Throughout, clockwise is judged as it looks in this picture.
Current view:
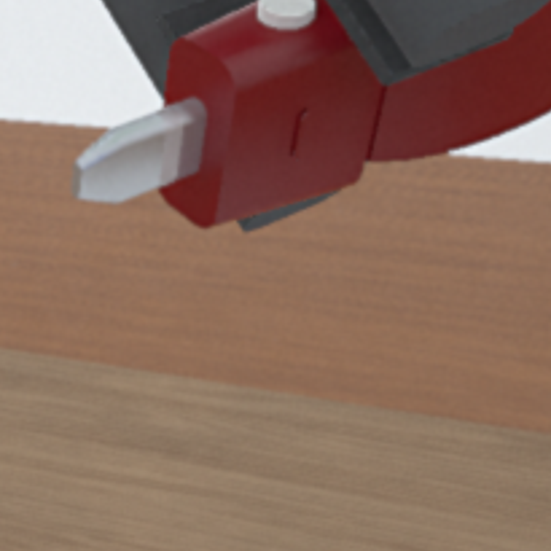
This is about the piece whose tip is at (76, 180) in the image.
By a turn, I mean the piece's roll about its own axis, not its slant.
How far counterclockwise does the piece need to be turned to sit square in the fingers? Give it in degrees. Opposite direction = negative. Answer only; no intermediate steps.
-29
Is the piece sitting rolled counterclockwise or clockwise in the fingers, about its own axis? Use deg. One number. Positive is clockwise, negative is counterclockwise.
-29
